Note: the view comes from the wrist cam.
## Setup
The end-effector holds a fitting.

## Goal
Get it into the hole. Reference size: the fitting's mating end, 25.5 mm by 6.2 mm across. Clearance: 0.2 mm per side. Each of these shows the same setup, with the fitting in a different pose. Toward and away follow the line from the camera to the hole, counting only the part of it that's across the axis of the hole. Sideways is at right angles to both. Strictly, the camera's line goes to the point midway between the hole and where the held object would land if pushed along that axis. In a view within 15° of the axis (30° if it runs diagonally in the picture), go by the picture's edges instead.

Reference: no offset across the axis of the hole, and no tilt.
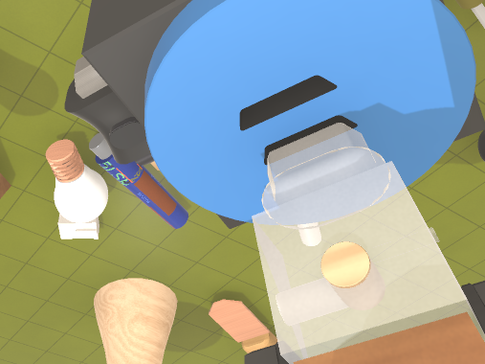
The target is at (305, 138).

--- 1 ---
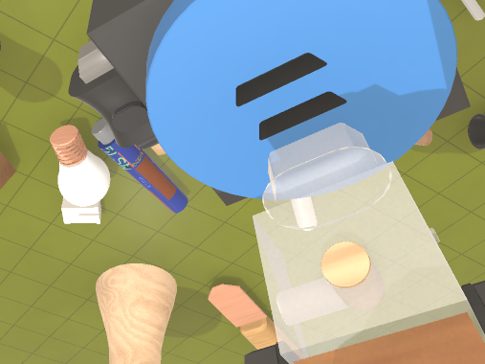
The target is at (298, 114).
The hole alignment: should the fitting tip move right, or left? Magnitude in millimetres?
0.1 mm right
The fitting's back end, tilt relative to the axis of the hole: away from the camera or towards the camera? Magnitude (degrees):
0°
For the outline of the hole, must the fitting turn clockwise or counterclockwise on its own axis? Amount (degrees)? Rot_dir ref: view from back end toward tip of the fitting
0°
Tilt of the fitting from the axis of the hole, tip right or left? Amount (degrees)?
0°
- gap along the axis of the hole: 12.0 mm

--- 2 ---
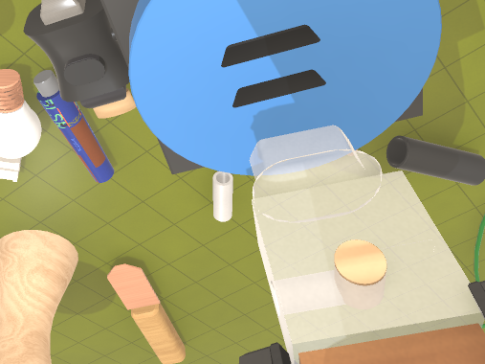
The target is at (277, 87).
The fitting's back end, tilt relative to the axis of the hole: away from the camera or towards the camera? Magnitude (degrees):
2° away
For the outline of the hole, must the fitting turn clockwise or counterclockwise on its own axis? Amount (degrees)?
5° counterclockwise
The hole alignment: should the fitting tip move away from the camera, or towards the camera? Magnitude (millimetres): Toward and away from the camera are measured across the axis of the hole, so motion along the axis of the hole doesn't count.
5.7 mm towards
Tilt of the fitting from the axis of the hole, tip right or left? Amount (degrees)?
1° left
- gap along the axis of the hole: 15.2 mm

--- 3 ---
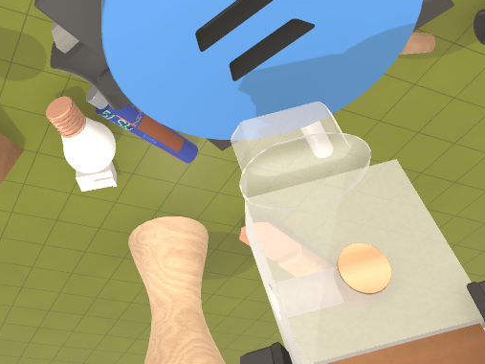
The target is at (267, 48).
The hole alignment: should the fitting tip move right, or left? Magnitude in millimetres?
3.4 mm right
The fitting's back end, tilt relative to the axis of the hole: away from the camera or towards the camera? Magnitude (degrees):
10° away
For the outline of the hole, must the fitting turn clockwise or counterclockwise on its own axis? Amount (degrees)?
32° counterclockwise
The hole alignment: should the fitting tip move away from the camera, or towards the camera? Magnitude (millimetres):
5.5 mm towards
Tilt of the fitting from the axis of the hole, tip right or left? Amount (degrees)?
3° left
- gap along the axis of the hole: 19.3 mm

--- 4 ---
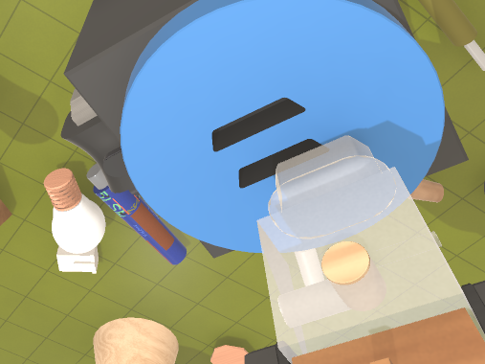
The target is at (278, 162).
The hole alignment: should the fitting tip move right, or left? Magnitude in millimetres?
9.4 mm left
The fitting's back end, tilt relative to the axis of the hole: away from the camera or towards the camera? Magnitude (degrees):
0°
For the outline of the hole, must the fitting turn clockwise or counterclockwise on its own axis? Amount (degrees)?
1° counterclockwise
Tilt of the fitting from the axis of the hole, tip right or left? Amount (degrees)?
0°
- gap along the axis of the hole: 0.2 mm

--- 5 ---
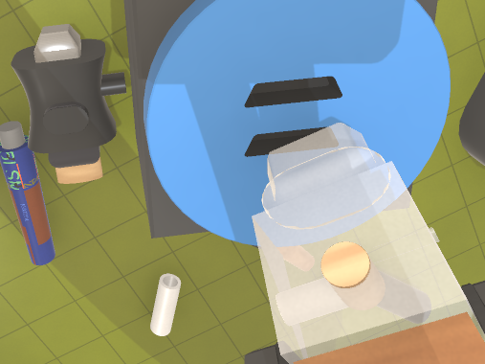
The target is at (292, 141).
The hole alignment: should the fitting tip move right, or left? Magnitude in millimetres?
2.7 mm left
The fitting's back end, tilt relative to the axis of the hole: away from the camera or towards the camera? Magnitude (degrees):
8° away
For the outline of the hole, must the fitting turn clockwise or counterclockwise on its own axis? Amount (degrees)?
29° clockwise
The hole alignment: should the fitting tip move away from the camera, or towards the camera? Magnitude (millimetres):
0.1 mm away
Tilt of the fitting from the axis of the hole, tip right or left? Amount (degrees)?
13° right
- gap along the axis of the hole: 5.3 mm

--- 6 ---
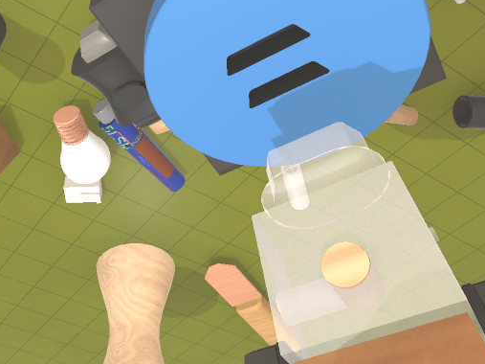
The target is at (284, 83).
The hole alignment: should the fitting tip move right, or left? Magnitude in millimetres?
0.0 mm
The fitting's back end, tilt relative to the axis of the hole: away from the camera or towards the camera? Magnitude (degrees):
0°
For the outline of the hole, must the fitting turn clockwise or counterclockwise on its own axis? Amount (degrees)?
0°
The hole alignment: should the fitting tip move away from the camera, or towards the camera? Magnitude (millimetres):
0.1 mm towards
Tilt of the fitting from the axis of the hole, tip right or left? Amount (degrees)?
0°
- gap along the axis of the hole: 26.0 mm

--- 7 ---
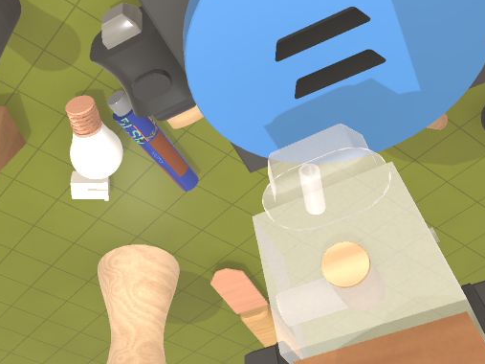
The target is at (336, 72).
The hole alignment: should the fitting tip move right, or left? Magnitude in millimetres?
13.9 mm right
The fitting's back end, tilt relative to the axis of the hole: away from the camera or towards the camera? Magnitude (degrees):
0°
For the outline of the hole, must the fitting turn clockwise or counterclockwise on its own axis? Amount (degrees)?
3° clockwise
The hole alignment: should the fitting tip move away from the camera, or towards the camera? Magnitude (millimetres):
4.3 mm towards
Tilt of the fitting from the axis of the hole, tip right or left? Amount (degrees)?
0°
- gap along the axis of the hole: 17.9 mm
